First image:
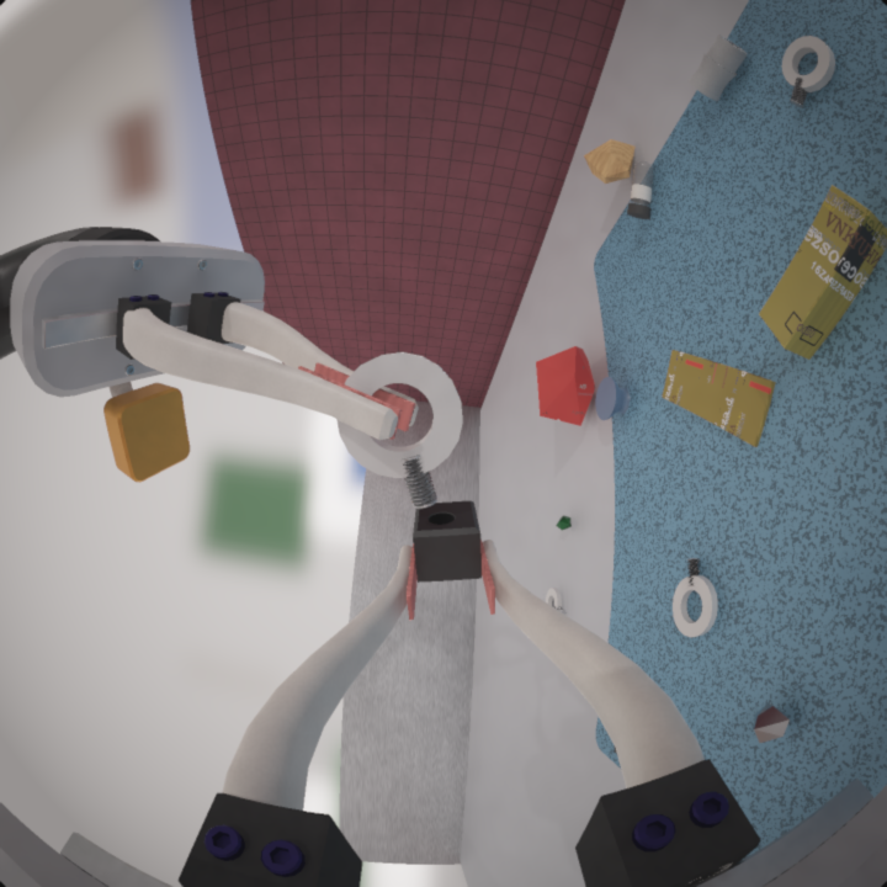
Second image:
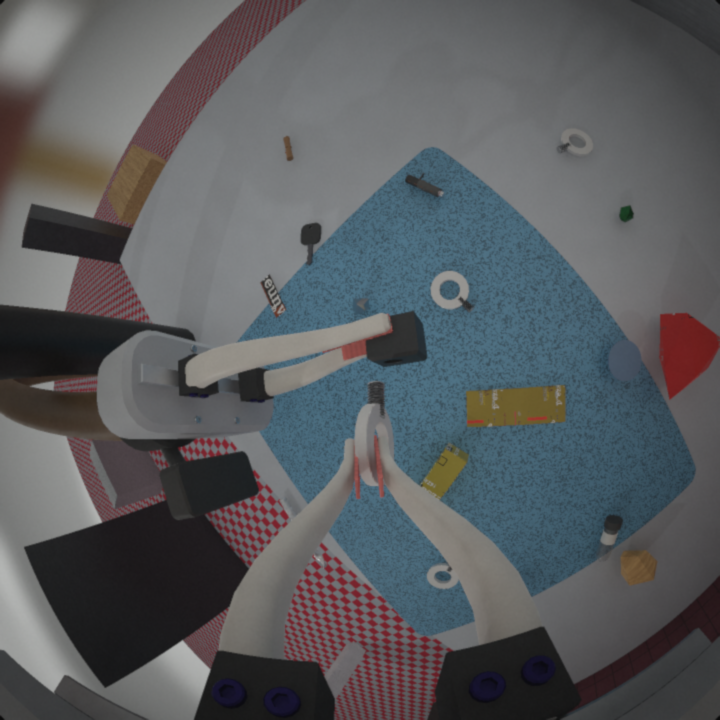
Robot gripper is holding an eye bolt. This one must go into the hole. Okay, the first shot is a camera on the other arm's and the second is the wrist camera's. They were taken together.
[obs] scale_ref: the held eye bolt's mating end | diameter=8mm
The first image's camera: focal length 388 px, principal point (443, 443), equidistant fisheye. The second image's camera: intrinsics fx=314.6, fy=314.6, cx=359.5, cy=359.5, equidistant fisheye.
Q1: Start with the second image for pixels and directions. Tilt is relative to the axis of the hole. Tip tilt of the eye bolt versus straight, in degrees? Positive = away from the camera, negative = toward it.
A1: +11°
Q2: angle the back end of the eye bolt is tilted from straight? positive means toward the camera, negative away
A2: +11°
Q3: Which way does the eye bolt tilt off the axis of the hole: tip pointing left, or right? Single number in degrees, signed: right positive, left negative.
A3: 4
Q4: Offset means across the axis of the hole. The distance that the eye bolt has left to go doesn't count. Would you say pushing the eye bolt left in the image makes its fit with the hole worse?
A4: Yes
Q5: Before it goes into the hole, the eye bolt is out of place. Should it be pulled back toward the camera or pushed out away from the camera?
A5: Pushed out
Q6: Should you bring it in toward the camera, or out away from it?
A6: Out away from it
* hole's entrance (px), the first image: (441, 518)
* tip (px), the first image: (425, 502)
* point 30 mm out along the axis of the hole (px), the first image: (435, 429)
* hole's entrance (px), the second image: (393, 361)
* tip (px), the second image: (376, 383)
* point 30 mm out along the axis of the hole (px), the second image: (399, 427)
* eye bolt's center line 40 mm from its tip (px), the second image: (376, 474)
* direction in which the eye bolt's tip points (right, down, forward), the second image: [0.00, -0.93, 0.37]
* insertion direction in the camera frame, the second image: [-0.08, -0.98, 0.20]
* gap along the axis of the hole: 10 mm
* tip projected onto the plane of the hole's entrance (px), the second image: (374, 362)
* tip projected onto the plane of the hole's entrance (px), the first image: (427, 530)
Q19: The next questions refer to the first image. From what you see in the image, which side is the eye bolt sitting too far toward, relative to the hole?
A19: The left
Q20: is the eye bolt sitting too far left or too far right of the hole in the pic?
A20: too far left
